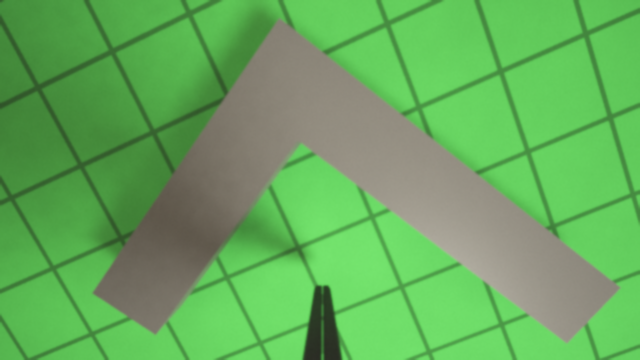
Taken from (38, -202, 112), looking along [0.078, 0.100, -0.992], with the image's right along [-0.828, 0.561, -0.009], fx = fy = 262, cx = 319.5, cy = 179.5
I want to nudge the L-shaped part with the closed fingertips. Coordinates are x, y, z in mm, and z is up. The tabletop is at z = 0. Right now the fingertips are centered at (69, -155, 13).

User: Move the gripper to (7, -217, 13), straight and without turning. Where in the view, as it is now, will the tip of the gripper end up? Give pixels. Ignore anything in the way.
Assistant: (367, 64)

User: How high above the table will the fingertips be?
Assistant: 13 mm

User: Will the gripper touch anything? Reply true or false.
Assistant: true
